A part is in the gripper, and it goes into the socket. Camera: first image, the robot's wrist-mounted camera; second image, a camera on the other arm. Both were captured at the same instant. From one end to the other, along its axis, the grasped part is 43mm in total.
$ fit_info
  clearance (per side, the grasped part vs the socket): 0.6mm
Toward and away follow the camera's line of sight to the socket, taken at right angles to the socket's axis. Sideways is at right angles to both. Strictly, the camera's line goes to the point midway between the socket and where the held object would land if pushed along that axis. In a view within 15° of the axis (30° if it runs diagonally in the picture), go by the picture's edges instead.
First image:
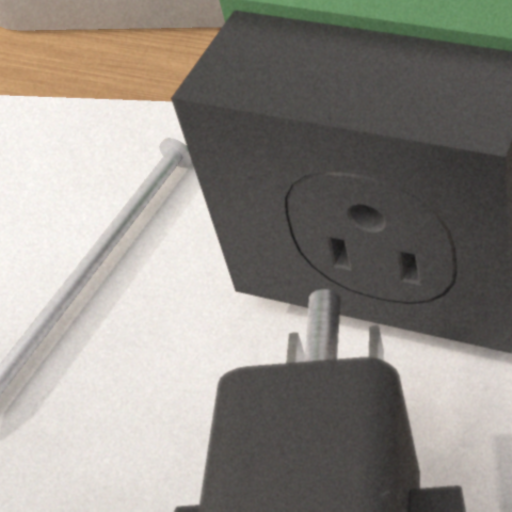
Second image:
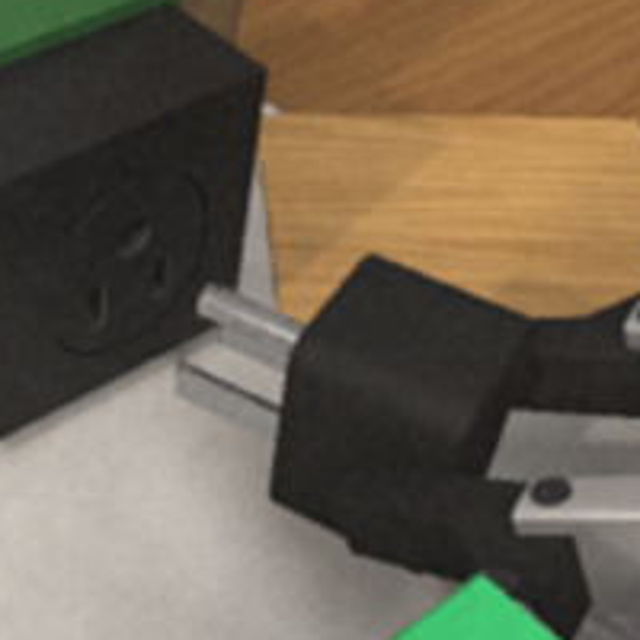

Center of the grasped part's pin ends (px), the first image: (331, 320)
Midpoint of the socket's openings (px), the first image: (370, 241)
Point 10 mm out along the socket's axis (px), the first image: (348, 288)
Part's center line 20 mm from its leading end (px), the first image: (324, 435)
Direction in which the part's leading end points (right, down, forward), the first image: [-0.03, -0.68, 0.73]
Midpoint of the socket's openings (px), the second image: (130, 267)
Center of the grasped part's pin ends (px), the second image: (201, 326)
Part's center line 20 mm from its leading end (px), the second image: (324, 382)
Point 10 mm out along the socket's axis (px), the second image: (171, 303)
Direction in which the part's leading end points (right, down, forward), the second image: [-0.81, -0.42, 0.40]
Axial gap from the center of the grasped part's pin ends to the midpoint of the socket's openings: 17 mm
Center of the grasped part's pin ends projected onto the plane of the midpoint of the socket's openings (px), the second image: (130, 263)
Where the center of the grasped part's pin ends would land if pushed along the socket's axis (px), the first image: (369, 238)
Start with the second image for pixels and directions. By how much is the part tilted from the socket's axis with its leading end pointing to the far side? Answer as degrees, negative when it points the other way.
-11
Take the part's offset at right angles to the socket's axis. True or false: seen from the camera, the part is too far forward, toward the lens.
True
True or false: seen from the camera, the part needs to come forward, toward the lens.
False
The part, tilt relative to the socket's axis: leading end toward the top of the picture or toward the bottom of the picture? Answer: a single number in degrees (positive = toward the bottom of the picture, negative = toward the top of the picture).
16
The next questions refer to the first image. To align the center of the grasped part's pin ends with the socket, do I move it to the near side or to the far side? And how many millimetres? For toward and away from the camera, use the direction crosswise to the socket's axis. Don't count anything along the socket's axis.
1 mm to the far side
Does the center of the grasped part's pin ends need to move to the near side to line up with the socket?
No
